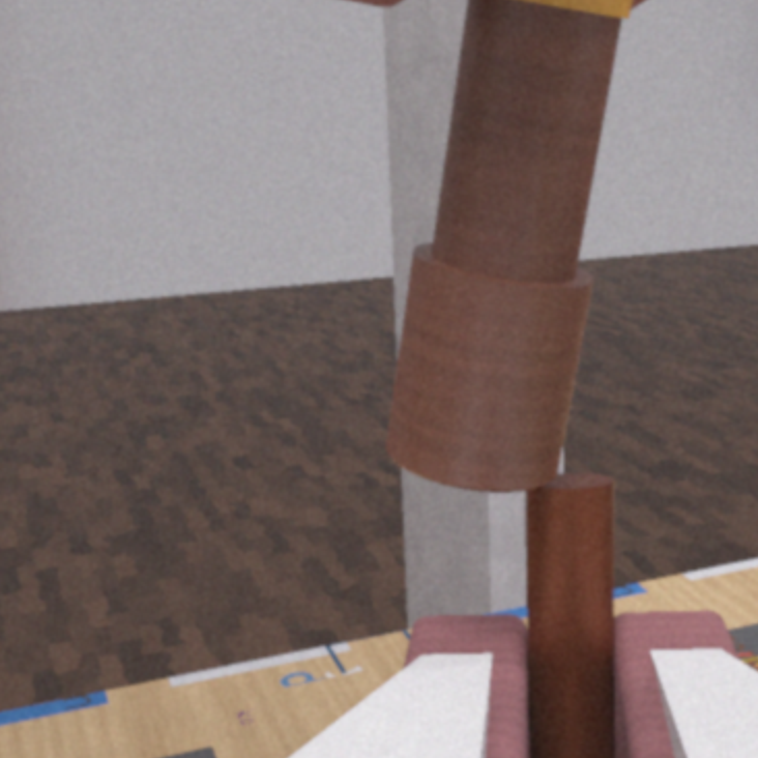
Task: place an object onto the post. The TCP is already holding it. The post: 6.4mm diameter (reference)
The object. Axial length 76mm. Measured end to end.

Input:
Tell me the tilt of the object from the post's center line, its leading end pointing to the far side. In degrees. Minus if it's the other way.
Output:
11

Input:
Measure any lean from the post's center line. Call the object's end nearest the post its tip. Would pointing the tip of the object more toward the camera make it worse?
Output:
No

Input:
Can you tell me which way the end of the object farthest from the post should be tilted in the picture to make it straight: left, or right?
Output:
Left

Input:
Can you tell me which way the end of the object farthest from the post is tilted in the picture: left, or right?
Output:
Right

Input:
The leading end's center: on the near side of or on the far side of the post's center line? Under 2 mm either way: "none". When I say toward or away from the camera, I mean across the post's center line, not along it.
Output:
none
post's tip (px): (568, 480)
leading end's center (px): (472, 460)
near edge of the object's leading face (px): (466, 491)
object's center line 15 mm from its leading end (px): (505, 254)
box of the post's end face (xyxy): [524, 472, 613, 488]
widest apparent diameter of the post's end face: 89 px
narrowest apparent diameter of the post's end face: 16 px
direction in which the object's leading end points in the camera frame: [-0.17, 0.94, 0.31]
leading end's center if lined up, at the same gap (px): (568, 457)
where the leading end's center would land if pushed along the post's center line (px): (472, 482)
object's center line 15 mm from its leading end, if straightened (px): (467, 247)
